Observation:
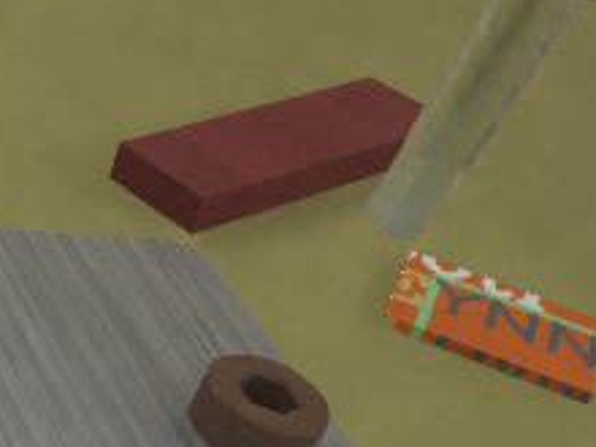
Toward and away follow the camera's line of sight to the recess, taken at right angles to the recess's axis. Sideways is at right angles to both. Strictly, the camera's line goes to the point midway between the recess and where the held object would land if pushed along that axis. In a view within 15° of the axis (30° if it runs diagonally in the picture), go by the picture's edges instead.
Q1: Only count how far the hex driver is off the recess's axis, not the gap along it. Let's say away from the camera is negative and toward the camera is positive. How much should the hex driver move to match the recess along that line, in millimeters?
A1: +4 mm
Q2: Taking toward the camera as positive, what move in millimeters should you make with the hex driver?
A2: 4 mm
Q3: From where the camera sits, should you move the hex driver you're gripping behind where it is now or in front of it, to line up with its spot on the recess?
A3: In front
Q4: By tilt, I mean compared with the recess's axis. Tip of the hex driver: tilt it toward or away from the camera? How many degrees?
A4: Toward, 9°
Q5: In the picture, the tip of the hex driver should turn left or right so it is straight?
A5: right
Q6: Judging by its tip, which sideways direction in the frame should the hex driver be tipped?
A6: Right
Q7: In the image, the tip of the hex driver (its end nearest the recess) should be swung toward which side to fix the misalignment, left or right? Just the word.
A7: right
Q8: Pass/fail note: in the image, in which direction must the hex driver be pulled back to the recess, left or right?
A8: Left
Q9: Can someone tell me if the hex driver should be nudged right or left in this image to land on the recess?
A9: It should be nudged left.
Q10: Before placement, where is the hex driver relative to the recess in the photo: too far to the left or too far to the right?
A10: It's too far to the right.
